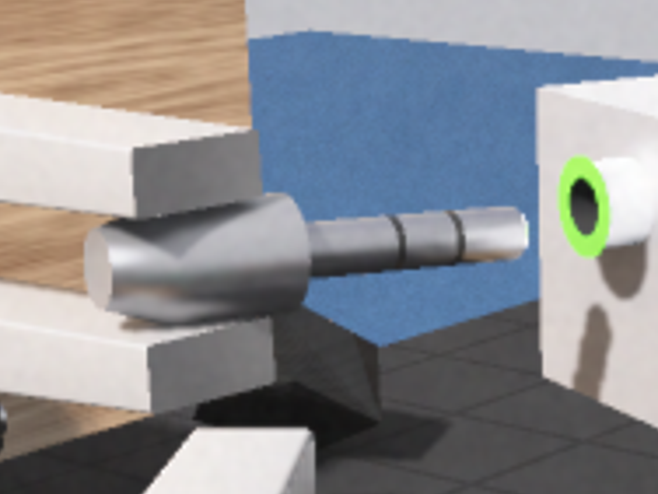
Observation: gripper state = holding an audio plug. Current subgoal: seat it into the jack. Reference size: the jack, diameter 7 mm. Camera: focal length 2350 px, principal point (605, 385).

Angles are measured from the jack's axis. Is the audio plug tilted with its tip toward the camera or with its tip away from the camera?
It's tilted 2° with its tip away from the camera.
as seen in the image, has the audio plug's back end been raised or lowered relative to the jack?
it's been raised.
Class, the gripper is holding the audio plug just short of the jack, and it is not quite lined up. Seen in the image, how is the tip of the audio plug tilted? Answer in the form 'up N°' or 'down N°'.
down 2°
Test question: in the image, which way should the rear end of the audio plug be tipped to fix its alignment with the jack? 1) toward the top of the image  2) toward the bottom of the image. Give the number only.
2
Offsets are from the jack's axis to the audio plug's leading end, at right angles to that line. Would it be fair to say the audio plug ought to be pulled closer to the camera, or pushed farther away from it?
pulled
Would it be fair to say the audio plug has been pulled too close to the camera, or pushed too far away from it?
pushed
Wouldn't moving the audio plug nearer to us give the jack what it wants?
Yes
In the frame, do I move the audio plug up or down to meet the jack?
up
